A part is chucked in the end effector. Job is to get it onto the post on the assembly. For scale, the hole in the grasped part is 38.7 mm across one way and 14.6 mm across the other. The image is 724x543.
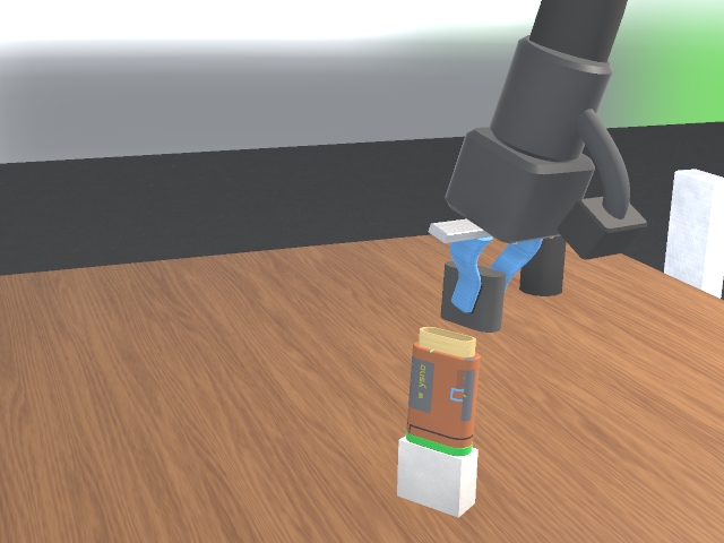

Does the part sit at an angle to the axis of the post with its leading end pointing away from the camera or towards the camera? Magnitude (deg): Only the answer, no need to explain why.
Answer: 0.0°
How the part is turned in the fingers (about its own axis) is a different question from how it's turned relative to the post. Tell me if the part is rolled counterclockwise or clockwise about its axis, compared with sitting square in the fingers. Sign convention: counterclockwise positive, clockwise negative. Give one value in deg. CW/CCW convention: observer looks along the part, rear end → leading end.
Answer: 0.0
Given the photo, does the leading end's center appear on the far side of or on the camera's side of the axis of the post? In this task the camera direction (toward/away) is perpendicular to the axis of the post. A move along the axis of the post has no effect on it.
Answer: Far side
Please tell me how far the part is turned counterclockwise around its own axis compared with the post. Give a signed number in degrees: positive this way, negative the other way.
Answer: -12.9
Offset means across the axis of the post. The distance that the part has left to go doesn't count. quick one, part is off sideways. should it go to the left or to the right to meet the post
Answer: to the left
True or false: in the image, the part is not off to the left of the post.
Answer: True
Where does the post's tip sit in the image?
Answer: (447, 334)
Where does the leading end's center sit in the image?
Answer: (470, 323)
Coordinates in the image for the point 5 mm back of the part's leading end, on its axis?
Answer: (470, 315)
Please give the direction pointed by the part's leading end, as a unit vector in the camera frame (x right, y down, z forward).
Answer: [-0.06, 0.97, 0.24]
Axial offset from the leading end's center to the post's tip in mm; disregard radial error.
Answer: 4.2 mm
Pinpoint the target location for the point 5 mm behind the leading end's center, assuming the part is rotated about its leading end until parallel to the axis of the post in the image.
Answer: (470, 315)
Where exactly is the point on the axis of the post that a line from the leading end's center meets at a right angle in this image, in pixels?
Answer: (448, 327)
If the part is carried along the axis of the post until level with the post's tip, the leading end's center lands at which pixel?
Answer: (469, 329)
